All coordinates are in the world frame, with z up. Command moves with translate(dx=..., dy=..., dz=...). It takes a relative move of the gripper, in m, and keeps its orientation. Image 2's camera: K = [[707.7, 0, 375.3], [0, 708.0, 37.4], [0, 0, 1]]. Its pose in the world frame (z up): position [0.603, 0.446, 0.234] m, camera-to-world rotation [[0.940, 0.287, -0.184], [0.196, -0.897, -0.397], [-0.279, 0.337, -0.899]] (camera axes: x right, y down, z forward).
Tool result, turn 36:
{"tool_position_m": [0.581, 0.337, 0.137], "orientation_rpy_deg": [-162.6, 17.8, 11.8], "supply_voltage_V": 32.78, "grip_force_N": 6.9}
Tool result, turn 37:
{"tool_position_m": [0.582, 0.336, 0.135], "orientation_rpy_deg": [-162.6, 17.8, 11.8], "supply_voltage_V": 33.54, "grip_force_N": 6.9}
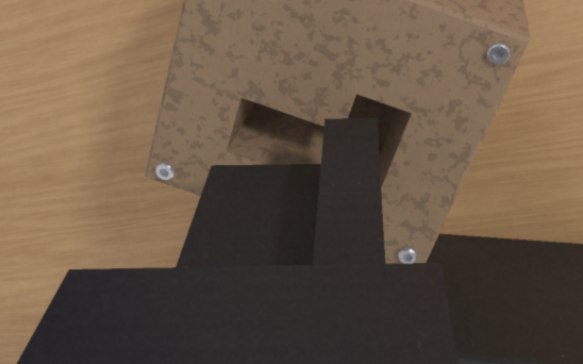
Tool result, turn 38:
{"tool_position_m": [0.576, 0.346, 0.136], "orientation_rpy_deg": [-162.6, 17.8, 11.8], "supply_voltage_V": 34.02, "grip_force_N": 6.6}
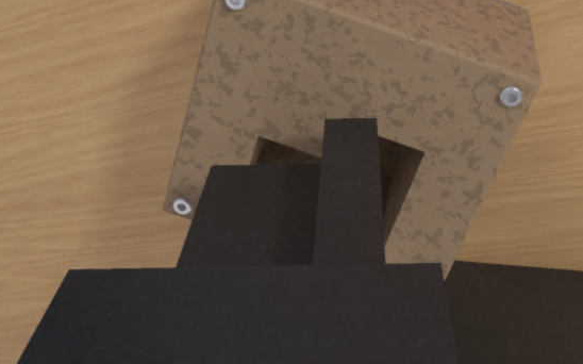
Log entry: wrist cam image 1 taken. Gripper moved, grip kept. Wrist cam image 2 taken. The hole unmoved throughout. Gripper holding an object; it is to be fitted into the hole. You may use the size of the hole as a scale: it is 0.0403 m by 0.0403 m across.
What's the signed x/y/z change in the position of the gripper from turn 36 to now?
[-0.005, 0.009, -0.001]
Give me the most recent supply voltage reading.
34.02 V
